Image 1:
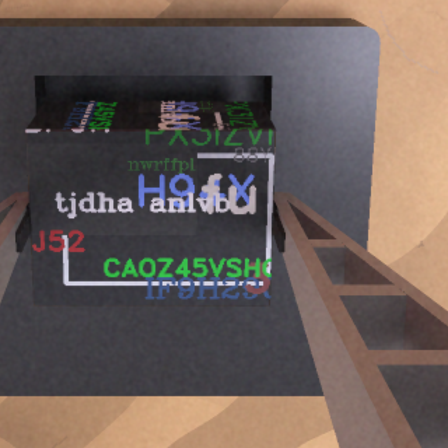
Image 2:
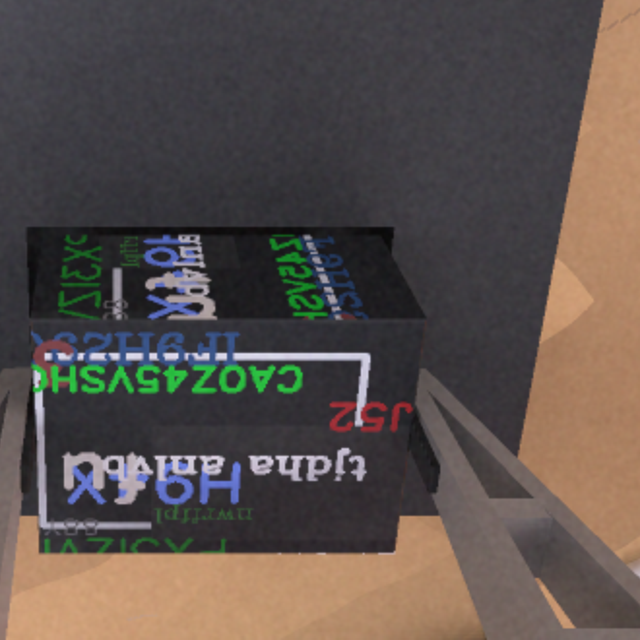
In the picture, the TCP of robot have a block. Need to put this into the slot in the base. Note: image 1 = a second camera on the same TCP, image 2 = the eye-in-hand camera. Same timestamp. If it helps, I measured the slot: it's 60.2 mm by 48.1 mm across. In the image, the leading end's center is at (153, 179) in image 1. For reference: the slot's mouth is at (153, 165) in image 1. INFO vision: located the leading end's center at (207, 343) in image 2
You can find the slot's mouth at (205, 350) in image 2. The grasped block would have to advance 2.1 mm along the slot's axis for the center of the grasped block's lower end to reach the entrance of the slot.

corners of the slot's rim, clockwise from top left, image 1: (34, 75), (272, 75), (266, 250), (41, 250)
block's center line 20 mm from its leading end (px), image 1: (151, 215)
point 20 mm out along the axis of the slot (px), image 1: (151, 199)
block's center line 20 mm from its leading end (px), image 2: (220, 430)
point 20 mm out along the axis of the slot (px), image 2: (218, 435)
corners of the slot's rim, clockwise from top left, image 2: (26, 227), (394, 227), (366, 461), (35, 461)
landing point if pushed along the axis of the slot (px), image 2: (205, 336)
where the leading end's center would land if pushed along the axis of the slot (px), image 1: (153, 176)
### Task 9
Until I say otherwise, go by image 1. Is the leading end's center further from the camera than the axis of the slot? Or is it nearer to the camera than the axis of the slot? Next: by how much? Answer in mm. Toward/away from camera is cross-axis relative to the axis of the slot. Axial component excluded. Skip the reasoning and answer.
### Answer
further, 2.9 mm
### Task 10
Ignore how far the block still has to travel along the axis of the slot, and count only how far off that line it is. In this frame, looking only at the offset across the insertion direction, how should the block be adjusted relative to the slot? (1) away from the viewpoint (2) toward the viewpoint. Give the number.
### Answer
2
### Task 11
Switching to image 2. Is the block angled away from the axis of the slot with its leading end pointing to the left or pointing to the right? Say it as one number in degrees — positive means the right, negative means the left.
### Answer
0
